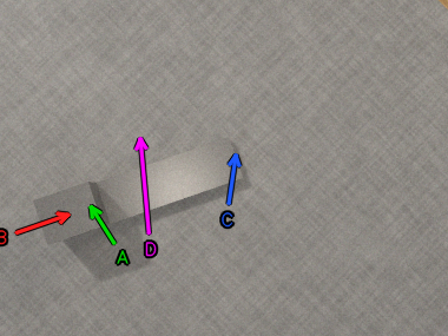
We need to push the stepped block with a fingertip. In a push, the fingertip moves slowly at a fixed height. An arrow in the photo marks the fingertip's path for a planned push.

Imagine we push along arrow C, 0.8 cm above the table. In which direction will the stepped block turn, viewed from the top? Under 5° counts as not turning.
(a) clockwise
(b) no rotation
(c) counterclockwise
c
